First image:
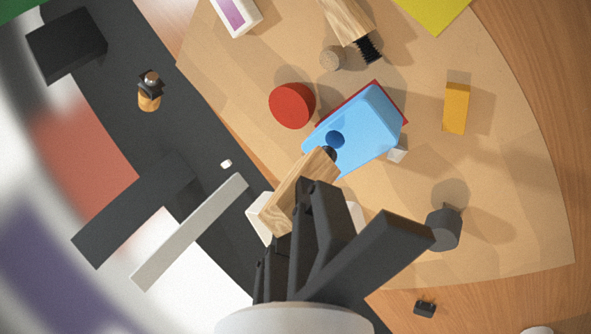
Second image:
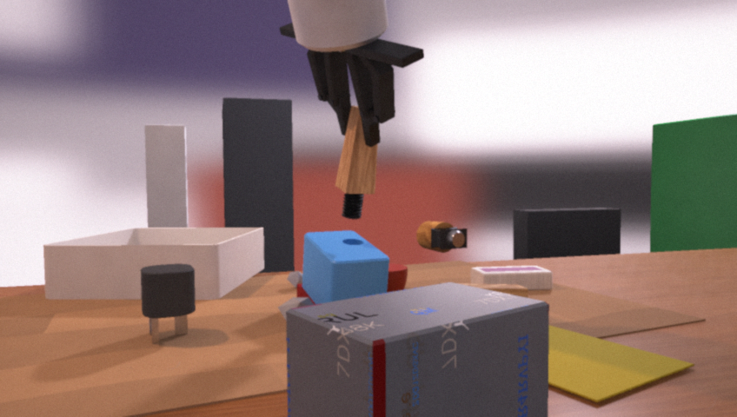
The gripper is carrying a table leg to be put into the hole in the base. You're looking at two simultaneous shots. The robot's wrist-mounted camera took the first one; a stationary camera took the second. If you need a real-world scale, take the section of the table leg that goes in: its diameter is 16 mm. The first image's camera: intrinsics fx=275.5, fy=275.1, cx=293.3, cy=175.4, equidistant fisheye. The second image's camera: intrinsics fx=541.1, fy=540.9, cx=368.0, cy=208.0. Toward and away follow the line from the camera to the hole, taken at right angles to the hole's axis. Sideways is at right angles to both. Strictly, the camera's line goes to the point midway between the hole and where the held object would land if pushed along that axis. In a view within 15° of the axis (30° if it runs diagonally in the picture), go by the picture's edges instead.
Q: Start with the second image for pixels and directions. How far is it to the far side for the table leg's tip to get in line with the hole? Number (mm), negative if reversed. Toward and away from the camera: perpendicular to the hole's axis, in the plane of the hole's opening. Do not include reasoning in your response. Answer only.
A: 0.2
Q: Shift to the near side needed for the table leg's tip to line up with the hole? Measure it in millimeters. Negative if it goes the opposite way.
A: -0.2
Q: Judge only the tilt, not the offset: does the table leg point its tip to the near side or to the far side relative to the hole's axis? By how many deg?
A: 2° to the far side
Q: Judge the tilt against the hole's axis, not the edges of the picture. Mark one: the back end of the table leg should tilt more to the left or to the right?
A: left
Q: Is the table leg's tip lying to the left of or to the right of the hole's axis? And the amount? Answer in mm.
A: 2.7 mm left
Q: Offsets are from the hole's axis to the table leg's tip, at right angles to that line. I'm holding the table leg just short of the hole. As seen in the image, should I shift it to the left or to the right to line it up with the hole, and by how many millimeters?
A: To the right, 2.7 mm
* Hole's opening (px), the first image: (334, 139)
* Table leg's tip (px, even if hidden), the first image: (327, 154)
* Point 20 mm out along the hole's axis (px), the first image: (326, 150)
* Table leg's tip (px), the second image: (351, 216)
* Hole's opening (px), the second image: (353, 241)
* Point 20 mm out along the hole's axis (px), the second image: (354, 217)
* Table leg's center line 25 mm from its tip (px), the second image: (355, 185)
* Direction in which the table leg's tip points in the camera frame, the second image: [-0.13, 0.95, 0.27]
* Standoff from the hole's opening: 20.8 mm
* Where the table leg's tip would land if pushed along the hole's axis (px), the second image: (349, 241)
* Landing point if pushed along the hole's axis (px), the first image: (336, 142)
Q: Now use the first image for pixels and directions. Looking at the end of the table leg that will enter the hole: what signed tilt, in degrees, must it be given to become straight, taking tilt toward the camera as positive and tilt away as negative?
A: 4°
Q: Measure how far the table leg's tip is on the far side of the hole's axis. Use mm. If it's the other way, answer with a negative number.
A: 1.5
